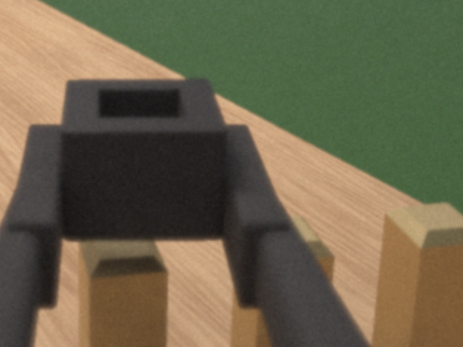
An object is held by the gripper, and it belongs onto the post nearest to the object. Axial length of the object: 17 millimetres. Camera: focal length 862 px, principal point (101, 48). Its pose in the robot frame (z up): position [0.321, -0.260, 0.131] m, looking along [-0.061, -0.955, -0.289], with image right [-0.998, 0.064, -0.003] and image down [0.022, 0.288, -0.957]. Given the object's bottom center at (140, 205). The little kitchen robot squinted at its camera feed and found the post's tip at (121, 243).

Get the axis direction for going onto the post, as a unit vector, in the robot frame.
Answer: [0.00, 0.00, -1.00]

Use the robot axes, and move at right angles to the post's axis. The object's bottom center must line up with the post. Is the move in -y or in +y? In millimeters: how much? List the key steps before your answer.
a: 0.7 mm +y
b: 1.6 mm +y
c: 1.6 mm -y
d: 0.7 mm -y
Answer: Move right ≈ -2.9 mm, along [-0.99, 0.10, 0.00]
Move away from the camera ≈ 1.3 mm, along [-0.10, -0.99, 0.00]
y: -2.9 × 0.1 + 1.3 × -0.99 = -1.6 mm
So: c

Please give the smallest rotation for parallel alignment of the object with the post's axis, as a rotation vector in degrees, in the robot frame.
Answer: [-1, 0, 0]

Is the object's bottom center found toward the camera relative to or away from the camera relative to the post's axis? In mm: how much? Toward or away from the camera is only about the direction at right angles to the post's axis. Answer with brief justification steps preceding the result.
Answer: Bottom at (140, 205), post at (121, 243)
Gap along the axis ≈ 7.5 mm
Pushed straight on, it lands at (139, 248)
Its miss has a component of 4.1 px toward the camera
Scale that way ≈ 3.17 px/mm
Offset = 4.1 / 3.17 = 1.3 mm
So: toward, 1.3 mm

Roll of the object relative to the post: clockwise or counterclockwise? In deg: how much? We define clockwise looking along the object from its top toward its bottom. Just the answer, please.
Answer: clockwise, 9 deg

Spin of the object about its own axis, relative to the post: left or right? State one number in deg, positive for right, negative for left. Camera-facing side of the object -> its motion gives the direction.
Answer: -9

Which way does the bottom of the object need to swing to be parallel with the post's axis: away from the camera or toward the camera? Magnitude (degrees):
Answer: away, 1 deg

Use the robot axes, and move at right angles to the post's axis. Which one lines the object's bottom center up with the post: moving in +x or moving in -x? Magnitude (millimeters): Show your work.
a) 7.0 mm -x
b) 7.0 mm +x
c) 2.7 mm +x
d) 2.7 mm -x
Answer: Move right ≈ -2.9 mm, along [-0.99, 0.10, 0.00]
Move away from the camera ≈ 1.3 mm, along [-0.10, -0.99, 0.00]
x: -2.9 × -0.99 + 1.3 × -0.1 = 2.7 mm
So: c

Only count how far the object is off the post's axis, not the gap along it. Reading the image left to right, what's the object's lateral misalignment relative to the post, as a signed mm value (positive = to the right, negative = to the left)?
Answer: +2.9 mm
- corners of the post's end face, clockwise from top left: (91, 233), (142, 228), (153, 255), (99, 259)
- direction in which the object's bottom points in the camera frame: [0.01, 0.96, 0.28]
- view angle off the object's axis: 64 deg
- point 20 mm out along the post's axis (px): (122, 128)
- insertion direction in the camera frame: [0.00, 0.96, 0.29]
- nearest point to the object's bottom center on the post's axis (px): (121, 201)
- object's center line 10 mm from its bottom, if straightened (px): (140, 146)
